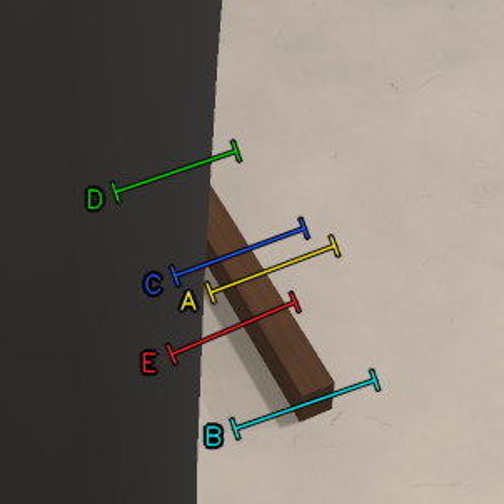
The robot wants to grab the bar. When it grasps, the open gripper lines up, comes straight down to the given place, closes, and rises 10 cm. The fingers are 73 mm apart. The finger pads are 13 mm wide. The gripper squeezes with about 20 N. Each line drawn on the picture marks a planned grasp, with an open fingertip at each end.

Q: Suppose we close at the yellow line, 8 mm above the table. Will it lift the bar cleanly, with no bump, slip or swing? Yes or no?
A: Yes
